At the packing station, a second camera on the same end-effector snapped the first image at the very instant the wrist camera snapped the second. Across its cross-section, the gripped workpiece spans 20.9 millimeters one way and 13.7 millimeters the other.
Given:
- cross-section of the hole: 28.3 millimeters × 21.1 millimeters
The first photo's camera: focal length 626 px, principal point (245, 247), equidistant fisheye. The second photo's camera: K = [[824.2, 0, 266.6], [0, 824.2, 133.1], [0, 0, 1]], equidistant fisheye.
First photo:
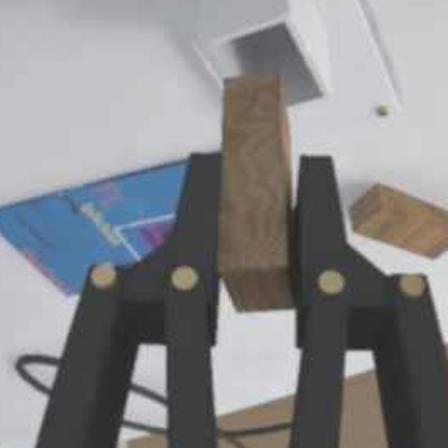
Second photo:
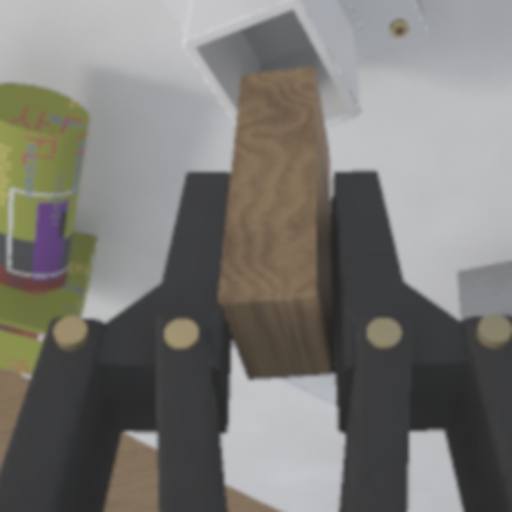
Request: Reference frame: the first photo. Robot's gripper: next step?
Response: Turn the gripped workpiece 15 degrees counterclockwise, as seen from its rear end. Then push it straight in.
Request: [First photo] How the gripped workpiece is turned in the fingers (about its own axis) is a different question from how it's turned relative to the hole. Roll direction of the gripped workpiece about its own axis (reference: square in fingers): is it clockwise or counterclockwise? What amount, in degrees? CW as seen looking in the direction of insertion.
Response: counterclockwise, 9 degrees
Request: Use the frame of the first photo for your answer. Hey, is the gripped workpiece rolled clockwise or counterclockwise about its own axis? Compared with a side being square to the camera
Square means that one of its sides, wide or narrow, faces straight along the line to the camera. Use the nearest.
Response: counterclockwise
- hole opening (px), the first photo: (267, 72)
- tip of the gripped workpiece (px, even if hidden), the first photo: (258, 102)
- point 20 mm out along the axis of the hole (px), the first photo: (267, 128)
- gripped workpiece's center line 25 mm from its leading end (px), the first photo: (259, 183)
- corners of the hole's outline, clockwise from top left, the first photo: (207, 47), (284, 21), (324, 96), (253, 117)
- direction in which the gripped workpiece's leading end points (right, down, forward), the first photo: [0.00, -0.87, 0.49]
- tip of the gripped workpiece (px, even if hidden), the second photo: (287, 112)
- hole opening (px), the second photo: (274, 80)
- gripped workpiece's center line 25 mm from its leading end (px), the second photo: (284, 207)
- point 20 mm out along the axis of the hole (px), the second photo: (273, 149)
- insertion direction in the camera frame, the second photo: [0.02, -0.68, 0.74]
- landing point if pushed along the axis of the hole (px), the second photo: (287, 78)
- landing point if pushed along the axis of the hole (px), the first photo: (258, 74)
